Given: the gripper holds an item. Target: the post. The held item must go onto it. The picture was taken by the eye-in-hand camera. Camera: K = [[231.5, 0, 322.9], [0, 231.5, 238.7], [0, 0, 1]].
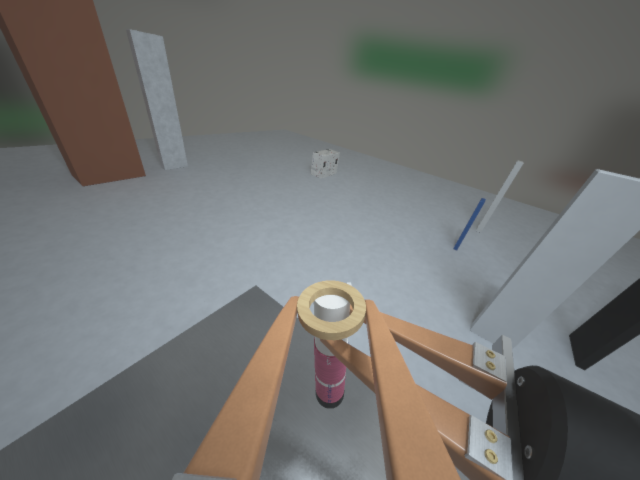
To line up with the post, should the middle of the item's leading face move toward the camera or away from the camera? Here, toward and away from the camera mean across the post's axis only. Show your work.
Leading end at (331,310), post at (332,294)
Gap along the axis ≈ 0.2 mm
Pushed straight on, it lands at (331,311)
Its miss has a component of 16.8 px toward the camera
Scale that way ≈ 1.24 px/mm
Offset = 16.8 / 1.24 = 13.5 mm
So: away
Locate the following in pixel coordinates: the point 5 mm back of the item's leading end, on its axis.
(331,304)
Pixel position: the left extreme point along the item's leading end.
(298,309)
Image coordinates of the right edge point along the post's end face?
(350,294)
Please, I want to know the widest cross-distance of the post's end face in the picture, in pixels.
37 px
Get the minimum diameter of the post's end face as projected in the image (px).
27 px
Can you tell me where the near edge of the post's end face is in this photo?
(331,308)
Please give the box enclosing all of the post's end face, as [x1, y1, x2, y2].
[313, 281, 350, 308]
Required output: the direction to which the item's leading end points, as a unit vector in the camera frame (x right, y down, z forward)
[0.00, 0.85, 0.52]
